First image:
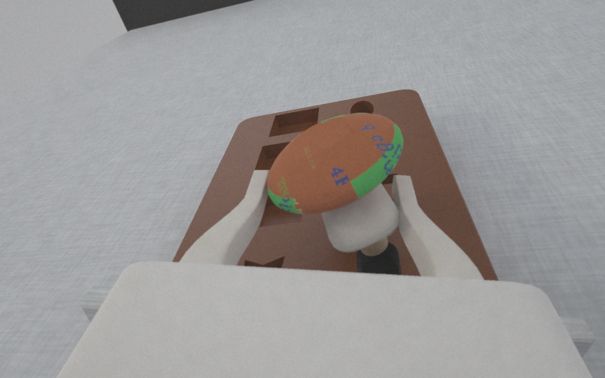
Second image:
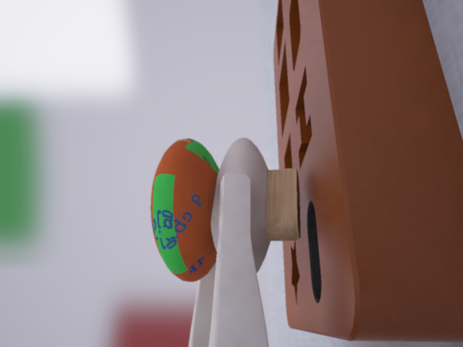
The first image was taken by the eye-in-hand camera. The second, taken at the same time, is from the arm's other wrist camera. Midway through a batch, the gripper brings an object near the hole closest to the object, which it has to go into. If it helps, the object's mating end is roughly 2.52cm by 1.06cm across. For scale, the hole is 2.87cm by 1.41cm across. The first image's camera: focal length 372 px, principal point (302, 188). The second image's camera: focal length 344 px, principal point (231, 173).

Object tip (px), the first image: (369, 234)
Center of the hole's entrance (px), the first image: (378, 270)
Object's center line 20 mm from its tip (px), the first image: (349, 195)
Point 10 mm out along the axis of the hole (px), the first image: (375, 250)
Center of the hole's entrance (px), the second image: (313, 249)
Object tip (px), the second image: (298, 202)
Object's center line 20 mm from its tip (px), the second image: (238, 205)
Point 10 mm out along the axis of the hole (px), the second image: (279, 249)
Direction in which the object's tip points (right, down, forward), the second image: [0.96, -0.08, -0.26]
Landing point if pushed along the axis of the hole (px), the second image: (308, 202)
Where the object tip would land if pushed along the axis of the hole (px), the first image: (370, 240)

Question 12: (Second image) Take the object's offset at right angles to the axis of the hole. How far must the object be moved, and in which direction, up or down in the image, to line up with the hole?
14.4 mm down

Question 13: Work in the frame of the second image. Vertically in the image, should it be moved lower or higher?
Lower

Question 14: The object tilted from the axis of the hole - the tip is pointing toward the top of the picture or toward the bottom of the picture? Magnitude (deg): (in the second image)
Up, 2 deg

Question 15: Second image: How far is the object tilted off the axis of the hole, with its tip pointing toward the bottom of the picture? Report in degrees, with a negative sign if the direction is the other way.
-2

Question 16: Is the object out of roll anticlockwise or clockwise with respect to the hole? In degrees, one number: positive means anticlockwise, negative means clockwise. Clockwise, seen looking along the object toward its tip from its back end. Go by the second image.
14

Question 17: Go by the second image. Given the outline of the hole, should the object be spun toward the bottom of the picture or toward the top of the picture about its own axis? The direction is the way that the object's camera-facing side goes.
Down

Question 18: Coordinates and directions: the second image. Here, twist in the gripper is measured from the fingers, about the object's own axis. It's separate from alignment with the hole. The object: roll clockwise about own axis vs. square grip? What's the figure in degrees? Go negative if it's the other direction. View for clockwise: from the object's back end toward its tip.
-13

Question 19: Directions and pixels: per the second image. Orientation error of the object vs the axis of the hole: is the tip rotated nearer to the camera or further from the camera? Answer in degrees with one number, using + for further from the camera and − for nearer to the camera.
-13

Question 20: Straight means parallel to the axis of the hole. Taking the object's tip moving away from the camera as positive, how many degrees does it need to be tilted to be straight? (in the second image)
13°

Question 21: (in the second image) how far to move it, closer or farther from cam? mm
closer, 5.7 mm

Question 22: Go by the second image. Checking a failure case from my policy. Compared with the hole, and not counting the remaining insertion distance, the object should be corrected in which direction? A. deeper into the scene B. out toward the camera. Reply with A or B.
B

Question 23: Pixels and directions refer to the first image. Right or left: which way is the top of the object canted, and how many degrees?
Left, 13 degrees

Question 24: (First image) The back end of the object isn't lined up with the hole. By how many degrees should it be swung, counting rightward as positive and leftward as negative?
+13°
